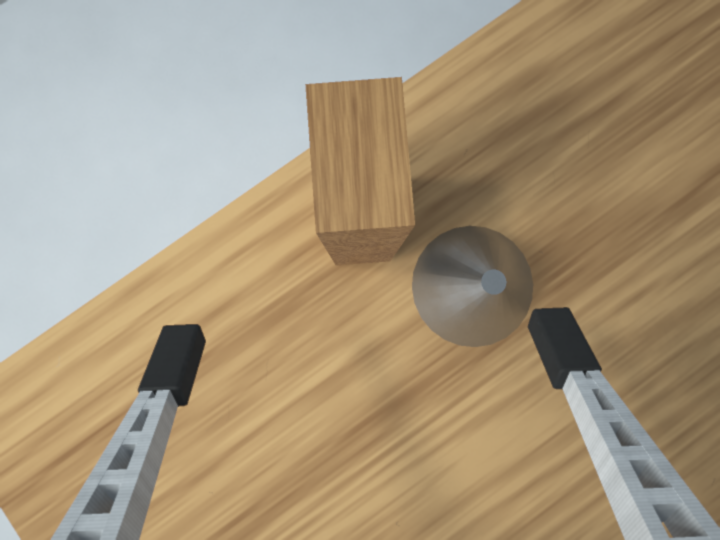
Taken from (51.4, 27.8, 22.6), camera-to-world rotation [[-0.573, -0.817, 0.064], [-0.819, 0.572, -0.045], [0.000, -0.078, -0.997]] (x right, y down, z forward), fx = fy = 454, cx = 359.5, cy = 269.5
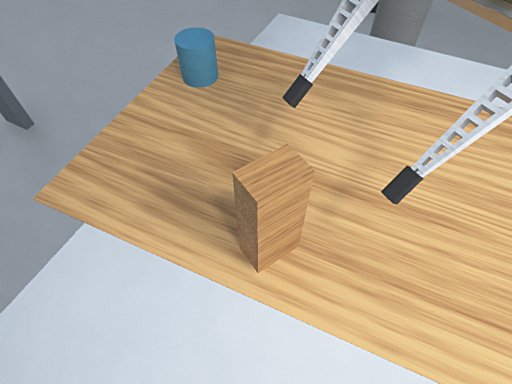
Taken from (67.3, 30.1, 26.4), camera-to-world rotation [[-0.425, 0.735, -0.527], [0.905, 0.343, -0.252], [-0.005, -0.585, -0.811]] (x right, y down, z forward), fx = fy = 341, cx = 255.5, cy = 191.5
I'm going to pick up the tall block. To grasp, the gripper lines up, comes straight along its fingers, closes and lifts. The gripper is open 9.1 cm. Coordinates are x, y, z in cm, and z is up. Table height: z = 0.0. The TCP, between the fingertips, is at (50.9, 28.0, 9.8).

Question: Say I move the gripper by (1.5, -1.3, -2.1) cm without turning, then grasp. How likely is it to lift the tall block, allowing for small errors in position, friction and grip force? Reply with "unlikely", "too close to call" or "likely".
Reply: unlikely

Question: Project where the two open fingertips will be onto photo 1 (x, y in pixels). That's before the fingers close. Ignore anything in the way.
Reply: (234, 268) and (511, 256)

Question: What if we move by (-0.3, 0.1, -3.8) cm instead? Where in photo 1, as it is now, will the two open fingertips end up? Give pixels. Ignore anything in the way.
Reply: (242, 334) and (492, 323)

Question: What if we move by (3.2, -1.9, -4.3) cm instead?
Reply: (237, 227) and (476, 217)

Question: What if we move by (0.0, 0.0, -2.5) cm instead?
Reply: (230, 327) and (502, 315)
